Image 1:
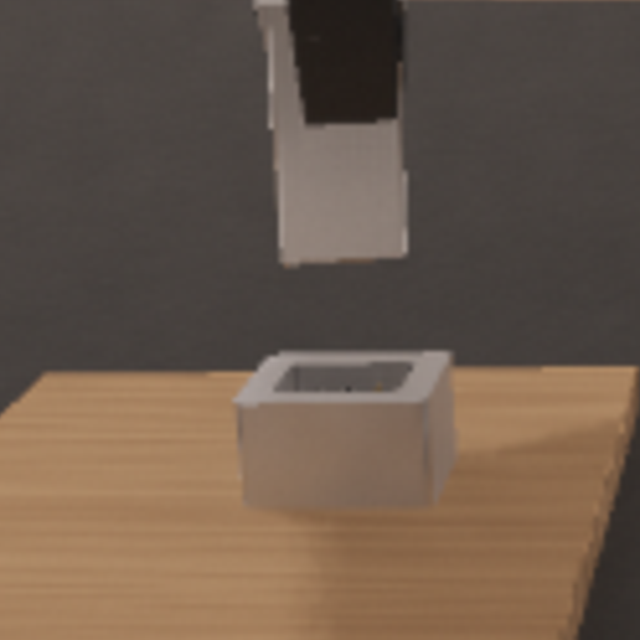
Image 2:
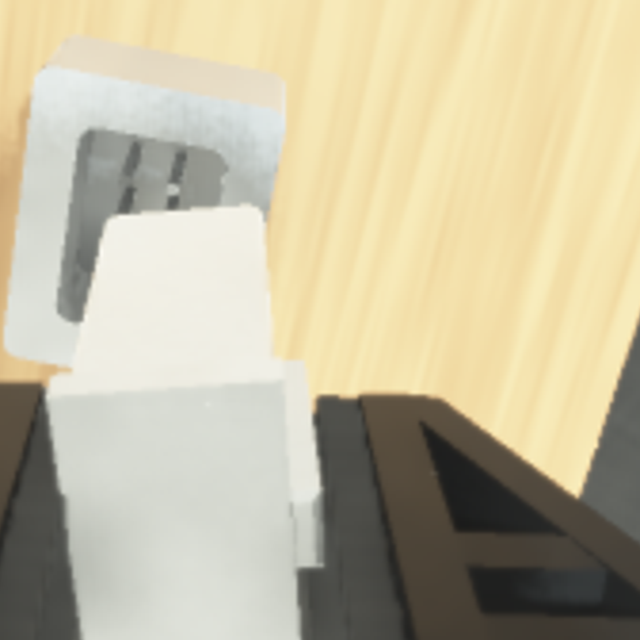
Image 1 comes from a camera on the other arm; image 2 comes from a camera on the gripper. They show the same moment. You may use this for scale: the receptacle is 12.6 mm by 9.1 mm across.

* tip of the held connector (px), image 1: [342, 252]
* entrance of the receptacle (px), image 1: [343, 377]
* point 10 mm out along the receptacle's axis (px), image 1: [335, 277]
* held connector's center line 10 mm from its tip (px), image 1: [337, 148]
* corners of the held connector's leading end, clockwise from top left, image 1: [279, 247], [401, 239], [408, 257], [281, 266]
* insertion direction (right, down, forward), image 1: [0.09, 0.93, 0.36]
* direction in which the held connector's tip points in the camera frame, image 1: [0.07, 0.94, 0.33]
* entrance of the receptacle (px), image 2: [138, 238]
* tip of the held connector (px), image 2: [192, 314]
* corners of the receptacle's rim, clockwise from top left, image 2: [80, 124], [229, 152], [193, 345], [53, 319]
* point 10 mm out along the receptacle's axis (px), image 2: [121, 293]
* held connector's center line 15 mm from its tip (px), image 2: [186, 437]
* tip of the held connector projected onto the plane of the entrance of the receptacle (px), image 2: [203, 250]
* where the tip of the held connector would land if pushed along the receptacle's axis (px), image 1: [352, 364]
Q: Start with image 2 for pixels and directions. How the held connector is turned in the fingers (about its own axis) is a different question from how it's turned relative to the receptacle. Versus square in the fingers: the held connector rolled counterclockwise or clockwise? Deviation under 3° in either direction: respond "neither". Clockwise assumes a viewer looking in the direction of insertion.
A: counterclockwise
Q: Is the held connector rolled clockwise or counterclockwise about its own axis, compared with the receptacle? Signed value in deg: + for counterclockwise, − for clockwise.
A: 15
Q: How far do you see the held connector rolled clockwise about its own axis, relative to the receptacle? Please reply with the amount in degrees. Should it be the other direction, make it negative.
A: -15
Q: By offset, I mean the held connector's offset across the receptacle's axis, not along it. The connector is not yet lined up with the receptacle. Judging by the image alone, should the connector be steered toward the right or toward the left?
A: Toward the left
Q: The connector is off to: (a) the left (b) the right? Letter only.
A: b
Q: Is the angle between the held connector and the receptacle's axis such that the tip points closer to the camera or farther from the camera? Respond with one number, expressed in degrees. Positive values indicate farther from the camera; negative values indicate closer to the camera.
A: -1
